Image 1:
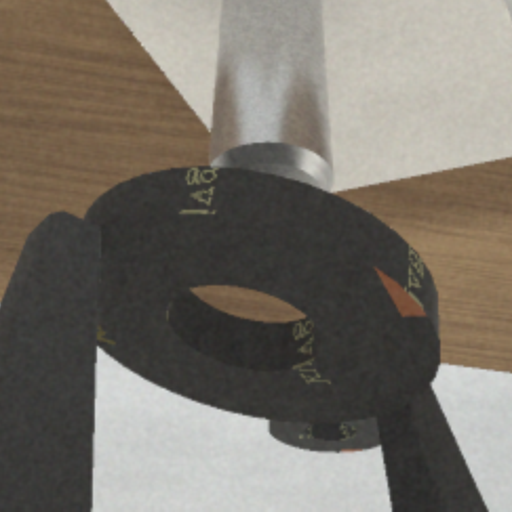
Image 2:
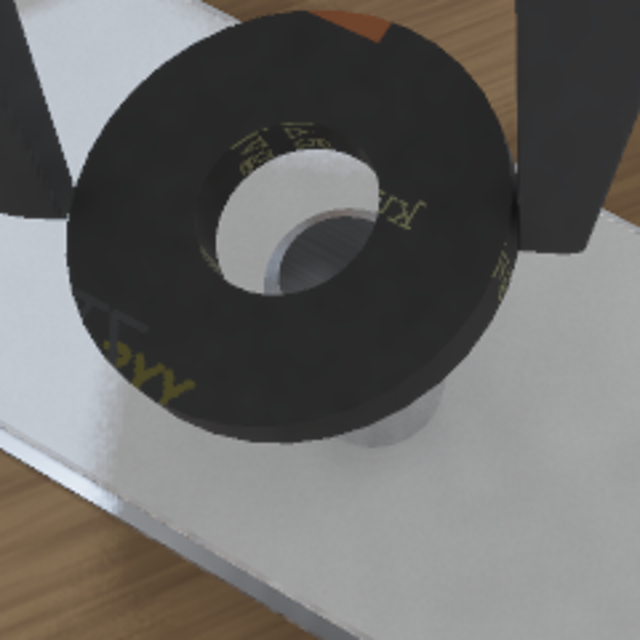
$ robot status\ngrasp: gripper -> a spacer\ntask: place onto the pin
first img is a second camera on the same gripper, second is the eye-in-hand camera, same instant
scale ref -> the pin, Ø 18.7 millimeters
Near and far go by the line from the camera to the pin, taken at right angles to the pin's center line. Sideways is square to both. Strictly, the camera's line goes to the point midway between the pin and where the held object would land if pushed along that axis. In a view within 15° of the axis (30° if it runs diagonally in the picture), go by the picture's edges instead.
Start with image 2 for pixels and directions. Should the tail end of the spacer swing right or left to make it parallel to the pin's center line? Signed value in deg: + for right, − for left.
8.8

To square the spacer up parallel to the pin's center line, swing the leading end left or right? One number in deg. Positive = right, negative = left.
-8.8

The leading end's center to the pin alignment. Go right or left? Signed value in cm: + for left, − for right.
-0.3

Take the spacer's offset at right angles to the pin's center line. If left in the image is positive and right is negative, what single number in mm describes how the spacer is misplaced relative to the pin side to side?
+3 mm
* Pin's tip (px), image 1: (270, 191)
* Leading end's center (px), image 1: (251, 281)
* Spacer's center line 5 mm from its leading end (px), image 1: (244, 320)
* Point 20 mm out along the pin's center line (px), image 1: (269, 341)
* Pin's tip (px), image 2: (343, 273)
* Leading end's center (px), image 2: (304, 230)
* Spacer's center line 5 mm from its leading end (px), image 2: (290, 211)
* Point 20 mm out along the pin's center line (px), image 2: (319, 195)
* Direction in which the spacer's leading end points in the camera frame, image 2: [0.11, 0.38, 0.92]
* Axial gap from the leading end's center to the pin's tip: 1.3 cm
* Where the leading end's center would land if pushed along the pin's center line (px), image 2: (321, 279)
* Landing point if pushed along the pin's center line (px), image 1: (253, 188)
